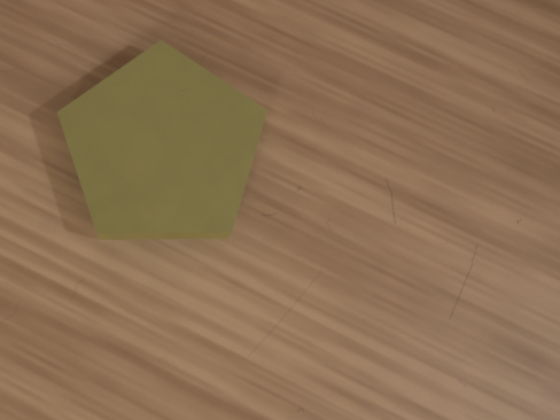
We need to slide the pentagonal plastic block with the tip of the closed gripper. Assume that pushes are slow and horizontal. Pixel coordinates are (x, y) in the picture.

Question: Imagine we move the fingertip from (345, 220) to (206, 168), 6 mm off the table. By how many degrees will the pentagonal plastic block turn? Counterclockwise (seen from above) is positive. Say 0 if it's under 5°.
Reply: 0
